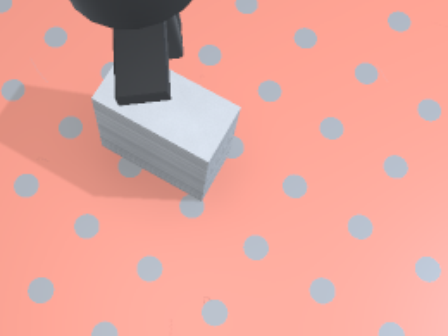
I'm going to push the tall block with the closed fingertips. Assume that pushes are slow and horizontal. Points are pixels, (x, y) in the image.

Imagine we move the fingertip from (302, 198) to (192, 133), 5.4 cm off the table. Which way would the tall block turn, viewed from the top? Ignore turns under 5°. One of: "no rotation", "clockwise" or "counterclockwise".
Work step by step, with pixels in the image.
In the image, it goes mostly left.
The center of mass is at (165, 128). Projected to the push's height, it's at (165, 116).
The push's line passes through the center of mass.
Pushing left, through the center of mass, slides it with almost no turn.
Answer: no rotation
